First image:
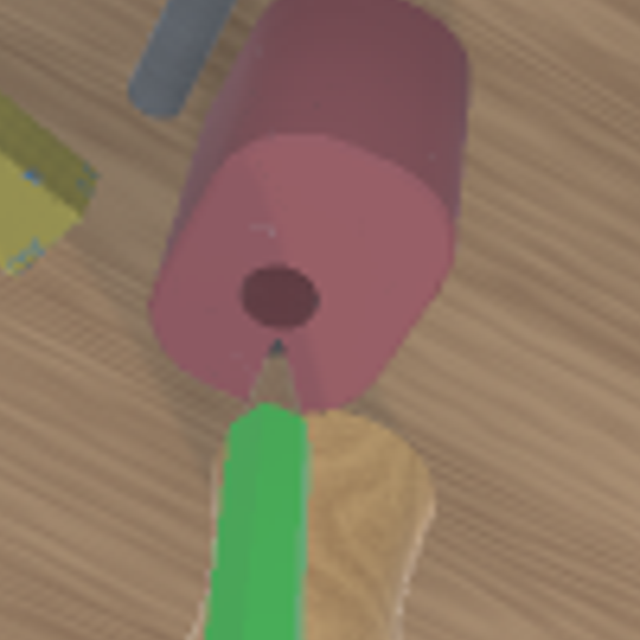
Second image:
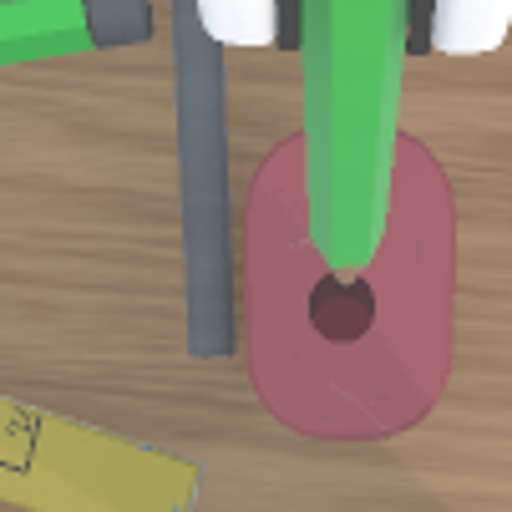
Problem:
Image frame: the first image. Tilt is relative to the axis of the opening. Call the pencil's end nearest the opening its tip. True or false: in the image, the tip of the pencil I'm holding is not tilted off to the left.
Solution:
False
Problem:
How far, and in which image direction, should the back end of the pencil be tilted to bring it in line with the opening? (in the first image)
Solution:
4° to the left
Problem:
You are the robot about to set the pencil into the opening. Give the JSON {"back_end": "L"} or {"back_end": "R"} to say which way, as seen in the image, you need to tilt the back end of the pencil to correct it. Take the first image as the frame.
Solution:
{"back_end": "L"}
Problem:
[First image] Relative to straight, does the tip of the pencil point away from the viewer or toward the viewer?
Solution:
away
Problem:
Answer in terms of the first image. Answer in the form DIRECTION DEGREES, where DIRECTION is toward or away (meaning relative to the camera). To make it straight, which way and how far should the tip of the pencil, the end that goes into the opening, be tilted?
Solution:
toward 10
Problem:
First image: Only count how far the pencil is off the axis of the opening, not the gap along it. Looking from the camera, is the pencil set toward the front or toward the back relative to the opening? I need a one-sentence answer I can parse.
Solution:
It is set toward the front.
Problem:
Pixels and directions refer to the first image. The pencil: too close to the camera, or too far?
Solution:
Too close
